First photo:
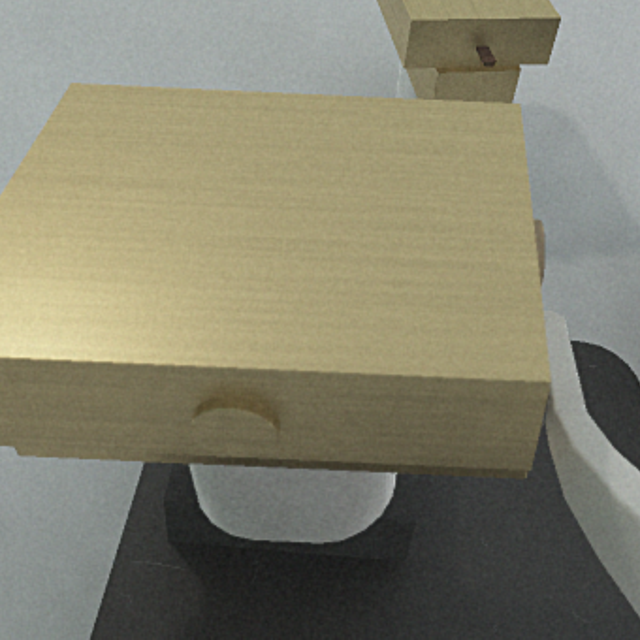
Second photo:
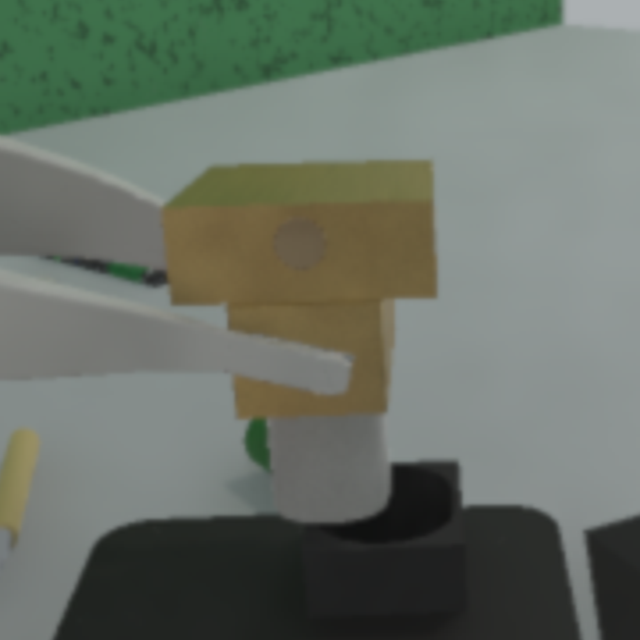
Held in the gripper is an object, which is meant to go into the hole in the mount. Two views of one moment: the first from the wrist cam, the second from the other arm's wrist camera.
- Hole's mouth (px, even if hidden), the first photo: (304, 425)
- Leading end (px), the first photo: (297, 475)
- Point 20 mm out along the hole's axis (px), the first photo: (311, 343)

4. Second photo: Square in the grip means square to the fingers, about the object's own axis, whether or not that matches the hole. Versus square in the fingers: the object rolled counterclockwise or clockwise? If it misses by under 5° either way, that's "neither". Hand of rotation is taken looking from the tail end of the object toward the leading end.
neither
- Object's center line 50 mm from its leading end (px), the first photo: (269, 224)
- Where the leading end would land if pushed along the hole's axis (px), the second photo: (334, 505)

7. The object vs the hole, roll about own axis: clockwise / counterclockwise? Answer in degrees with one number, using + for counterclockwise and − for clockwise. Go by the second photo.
0
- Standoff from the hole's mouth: 2 mm
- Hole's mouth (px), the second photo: (385, 502)

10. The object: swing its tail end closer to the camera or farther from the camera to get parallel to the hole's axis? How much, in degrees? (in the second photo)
Closer, 6°

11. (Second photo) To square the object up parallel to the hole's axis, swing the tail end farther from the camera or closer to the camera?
Closer
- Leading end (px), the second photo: (333, 497)
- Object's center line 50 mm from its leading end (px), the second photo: (312, 198)
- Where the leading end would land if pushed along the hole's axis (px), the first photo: (297, 481)
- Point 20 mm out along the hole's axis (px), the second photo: (378, 392)

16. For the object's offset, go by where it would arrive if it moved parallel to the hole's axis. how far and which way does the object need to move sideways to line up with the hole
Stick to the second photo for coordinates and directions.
9 mm right

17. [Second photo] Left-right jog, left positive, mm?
-9 mm
